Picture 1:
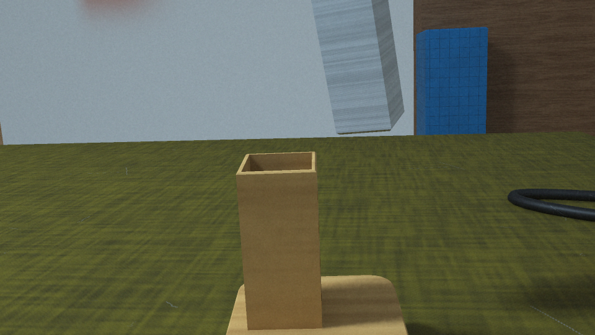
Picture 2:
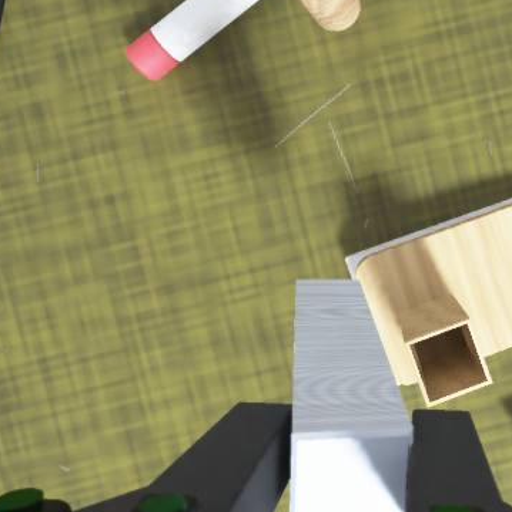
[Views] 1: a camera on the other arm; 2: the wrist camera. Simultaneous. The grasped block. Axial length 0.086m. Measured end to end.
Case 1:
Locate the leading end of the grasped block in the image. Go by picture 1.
(371, 124)

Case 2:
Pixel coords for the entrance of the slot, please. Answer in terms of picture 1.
(278, 161)

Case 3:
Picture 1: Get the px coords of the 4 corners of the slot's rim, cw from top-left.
(249, 154), (312, 152), (311, 169), (241, 171)

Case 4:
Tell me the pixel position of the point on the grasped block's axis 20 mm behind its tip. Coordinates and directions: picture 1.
(360, 61)

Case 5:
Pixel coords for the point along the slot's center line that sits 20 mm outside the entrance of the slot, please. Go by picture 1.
(274, 87)

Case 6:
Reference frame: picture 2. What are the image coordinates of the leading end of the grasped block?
(326, 308)

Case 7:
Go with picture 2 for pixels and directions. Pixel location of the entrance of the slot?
(448, 362)

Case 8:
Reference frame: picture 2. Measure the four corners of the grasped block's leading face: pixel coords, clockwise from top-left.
(298, 281), (356, 281), (353, 335), (297, 336)

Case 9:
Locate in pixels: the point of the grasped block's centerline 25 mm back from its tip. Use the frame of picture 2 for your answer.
(331, 340)

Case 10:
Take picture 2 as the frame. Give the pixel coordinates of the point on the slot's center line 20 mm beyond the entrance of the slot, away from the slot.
(457, 384)

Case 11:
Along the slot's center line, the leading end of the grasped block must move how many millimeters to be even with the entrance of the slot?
4 mm

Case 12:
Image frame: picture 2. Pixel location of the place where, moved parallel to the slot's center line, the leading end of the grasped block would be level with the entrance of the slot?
(327, 306)

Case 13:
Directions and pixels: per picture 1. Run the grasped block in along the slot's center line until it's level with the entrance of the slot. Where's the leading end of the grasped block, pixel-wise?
(371, 136)

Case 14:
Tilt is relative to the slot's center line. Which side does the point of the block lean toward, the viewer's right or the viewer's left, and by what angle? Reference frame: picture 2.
The viewer's left, 7°

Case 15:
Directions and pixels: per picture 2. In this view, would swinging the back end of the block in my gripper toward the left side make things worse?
No

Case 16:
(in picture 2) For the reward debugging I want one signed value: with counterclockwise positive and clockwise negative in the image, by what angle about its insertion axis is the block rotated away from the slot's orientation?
-22°

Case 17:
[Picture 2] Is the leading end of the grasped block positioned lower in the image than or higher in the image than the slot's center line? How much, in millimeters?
17 mm higher

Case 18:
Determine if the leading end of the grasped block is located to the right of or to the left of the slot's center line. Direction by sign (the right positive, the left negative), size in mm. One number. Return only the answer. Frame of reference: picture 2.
-35

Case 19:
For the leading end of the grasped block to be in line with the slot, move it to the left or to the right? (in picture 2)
Right

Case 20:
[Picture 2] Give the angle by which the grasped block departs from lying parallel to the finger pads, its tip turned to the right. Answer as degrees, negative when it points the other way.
-12

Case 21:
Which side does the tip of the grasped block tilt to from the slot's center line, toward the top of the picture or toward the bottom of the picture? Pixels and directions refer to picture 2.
Up

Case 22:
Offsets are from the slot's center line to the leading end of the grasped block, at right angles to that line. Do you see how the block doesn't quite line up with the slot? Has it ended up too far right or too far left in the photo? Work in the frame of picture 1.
It's ended up too far right.

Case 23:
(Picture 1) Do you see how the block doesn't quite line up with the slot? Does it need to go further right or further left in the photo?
It needs to go further left.
